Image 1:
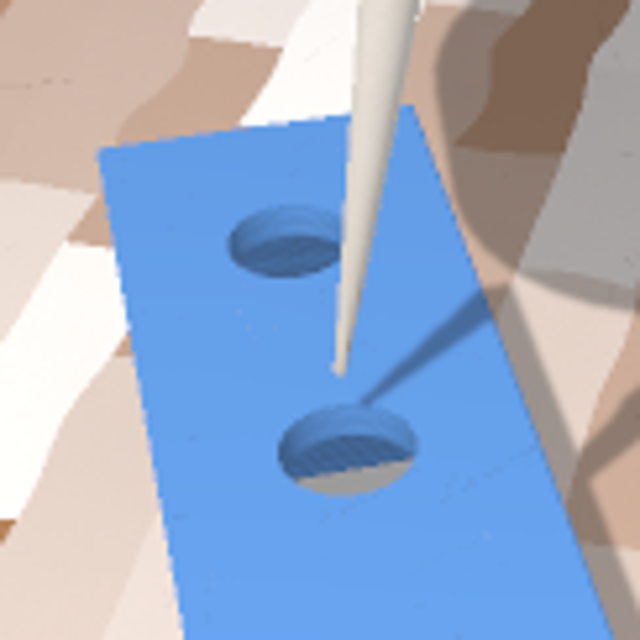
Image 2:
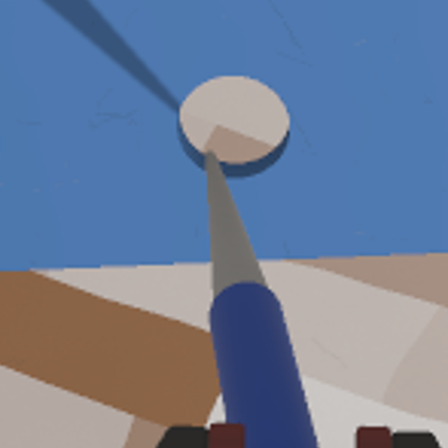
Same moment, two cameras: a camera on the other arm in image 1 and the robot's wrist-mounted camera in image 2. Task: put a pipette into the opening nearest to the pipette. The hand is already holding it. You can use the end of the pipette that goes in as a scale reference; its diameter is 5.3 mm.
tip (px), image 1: [339, 371]
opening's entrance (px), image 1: [347, 448]
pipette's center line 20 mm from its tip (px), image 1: [363, 195]
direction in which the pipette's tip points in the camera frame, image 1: [-0.20, 0.66, 0.73]
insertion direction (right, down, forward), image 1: [-0.02, 0.73, 0.69]
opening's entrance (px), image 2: [233, 127]
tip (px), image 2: [210, 155]
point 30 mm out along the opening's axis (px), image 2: [221, 263]
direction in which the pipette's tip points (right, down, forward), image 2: [-0.08, -0.36, 0.93]
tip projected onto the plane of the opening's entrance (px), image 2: [213, 126]
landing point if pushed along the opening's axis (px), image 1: [346, 432]

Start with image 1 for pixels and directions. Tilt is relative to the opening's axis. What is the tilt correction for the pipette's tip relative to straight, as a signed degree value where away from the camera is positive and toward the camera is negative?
-6°

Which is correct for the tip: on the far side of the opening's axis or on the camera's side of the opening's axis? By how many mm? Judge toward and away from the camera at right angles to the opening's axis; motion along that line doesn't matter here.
2.2 mm to the far side

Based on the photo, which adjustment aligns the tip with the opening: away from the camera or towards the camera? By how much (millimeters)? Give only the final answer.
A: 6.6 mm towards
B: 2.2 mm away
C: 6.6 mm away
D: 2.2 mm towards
D

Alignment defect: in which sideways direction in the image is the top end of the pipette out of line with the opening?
Right

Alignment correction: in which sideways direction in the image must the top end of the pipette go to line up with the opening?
Left

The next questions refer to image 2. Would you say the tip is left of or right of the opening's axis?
left

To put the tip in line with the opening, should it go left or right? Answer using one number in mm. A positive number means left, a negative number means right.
-2.2
